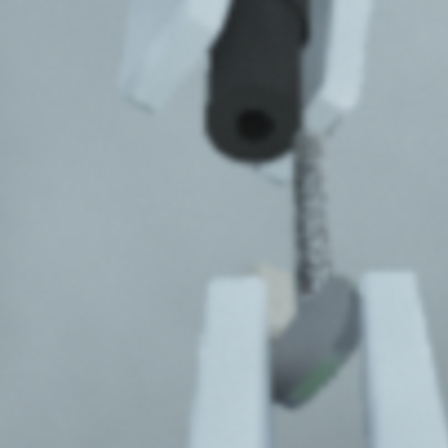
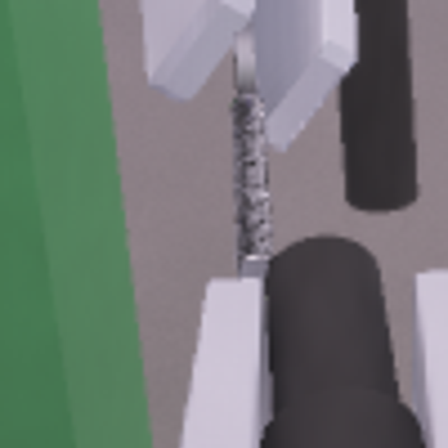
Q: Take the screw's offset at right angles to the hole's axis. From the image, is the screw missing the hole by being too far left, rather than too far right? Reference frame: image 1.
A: No

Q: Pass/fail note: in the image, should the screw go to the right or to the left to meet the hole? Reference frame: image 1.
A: To the left

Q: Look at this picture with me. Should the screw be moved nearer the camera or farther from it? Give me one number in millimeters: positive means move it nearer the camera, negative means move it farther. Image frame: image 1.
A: +2.4 mm

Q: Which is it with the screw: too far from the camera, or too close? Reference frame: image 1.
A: Too far from the camera, 2.4 mm.
